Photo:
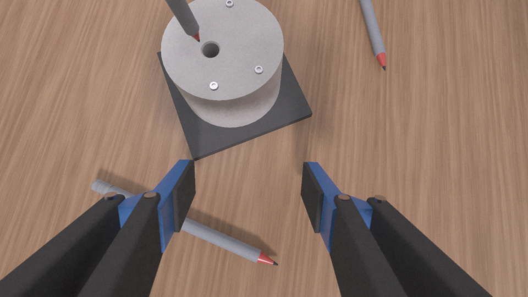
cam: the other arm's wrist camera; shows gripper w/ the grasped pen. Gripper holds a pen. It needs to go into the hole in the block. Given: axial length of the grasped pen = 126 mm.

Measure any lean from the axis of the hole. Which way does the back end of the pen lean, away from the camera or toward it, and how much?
Toward the camera, 5 degrees.
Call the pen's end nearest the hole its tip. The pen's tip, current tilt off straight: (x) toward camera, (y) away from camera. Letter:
y
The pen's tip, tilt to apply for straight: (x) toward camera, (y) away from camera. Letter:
x
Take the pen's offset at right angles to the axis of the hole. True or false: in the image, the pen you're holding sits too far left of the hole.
True
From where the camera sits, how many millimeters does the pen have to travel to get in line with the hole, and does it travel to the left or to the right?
4 mm, to the right
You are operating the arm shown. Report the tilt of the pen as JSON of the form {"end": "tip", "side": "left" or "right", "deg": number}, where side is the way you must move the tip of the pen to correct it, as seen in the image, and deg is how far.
{"end": "tip", "side": "left", "deg": 5}
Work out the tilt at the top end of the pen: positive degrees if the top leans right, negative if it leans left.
-5°
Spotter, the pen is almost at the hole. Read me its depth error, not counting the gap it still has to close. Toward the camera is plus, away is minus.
-6 mm
